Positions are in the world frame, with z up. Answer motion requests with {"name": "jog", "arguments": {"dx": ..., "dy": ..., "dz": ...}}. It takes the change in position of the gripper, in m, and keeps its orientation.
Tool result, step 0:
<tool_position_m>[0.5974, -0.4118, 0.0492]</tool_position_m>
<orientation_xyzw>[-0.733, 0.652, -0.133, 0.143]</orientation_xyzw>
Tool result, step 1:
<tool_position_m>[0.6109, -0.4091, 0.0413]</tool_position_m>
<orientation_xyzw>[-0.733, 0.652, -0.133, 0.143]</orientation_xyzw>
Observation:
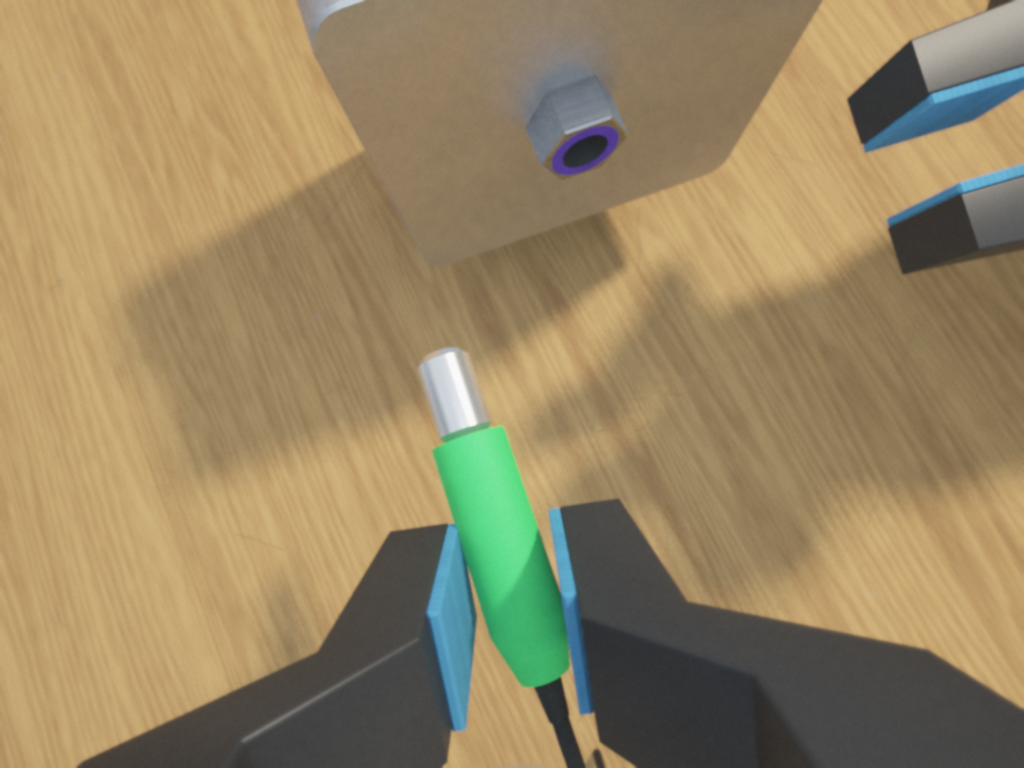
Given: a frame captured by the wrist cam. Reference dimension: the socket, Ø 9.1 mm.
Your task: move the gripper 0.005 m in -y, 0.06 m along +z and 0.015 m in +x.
{"name": "jog", "arguments": {"dx": 0.0150, "dy": -0.0050, "dz": 0.0600}}
